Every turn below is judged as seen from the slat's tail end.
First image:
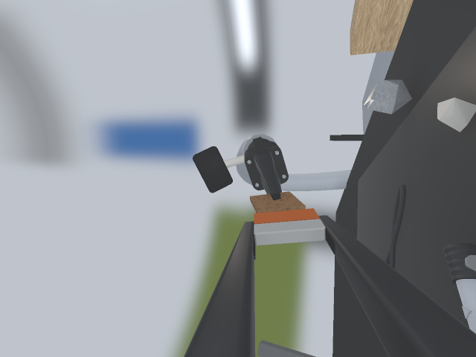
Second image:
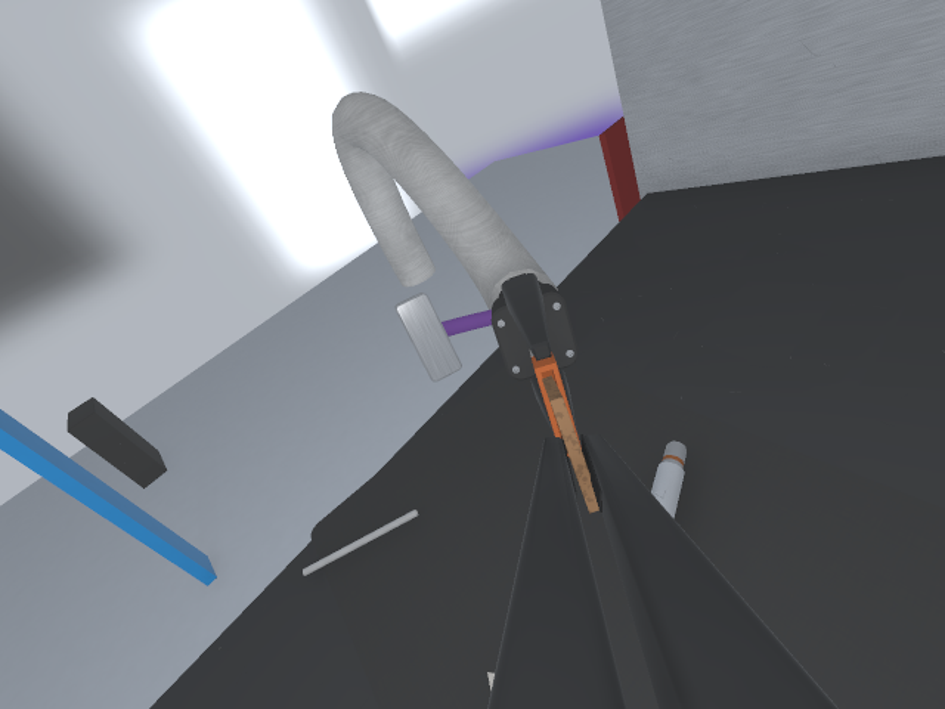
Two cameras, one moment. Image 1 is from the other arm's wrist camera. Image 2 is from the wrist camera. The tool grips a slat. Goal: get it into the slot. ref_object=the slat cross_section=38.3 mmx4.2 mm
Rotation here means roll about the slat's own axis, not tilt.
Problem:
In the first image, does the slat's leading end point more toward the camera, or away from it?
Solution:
Toward
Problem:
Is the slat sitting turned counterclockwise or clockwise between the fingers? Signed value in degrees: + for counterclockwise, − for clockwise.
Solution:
14.7
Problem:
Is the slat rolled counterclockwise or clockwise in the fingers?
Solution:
Counterclockwise
